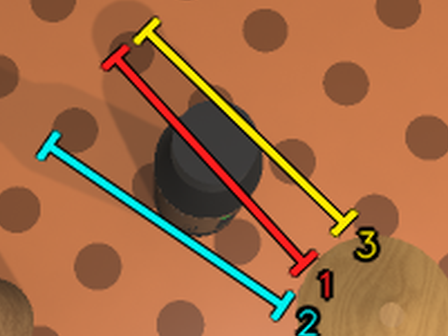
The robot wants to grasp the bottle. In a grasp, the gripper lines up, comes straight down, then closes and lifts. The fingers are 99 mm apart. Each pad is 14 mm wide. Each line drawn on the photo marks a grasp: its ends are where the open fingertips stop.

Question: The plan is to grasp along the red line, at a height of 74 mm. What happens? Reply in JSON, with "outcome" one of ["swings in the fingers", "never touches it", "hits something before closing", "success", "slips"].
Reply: {"outcome": "success"}
